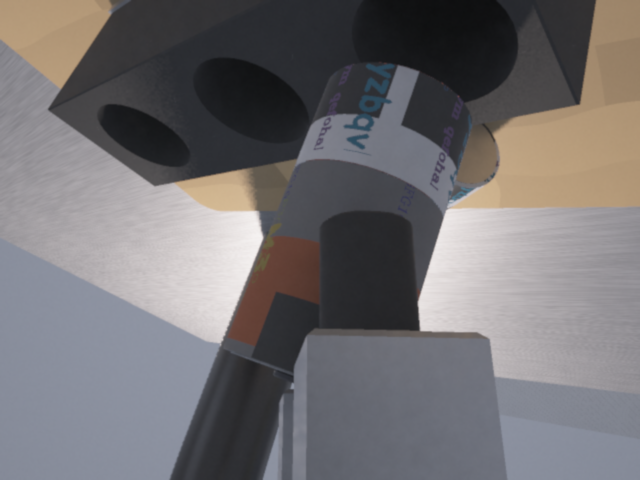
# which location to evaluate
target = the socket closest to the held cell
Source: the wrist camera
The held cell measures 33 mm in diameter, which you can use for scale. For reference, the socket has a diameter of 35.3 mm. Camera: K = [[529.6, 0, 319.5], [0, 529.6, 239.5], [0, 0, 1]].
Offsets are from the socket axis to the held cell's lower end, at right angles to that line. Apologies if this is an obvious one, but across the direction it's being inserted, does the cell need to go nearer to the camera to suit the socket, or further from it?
nearer

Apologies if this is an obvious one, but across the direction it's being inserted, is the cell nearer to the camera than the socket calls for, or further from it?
further

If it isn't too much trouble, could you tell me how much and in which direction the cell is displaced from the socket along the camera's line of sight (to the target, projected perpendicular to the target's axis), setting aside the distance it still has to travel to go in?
9.1 mm away from the camera

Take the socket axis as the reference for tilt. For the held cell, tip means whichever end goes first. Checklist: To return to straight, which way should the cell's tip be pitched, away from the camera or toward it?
The tip should be pitched 8.6° away from the camera.

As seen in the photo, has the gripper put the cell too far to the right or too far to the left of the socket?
It has put it too far to the left.

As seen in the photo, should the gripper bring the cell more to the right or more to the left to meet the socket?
It should bring it more to the right.

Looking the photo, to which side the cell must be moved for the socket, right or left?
Right
